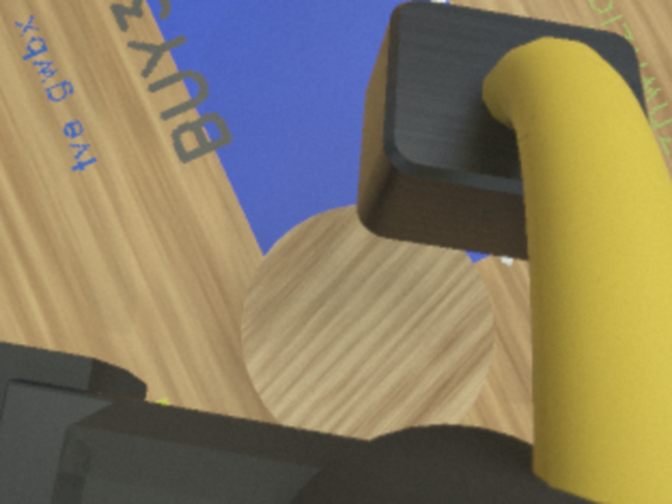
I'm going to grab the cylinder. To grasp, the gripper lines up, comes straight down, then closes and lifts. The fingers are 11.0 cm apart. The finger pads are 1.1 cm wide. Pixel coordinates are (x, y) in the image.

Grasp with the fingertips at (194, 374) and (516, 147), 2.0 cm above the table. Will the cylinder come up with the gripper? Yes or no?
Yes
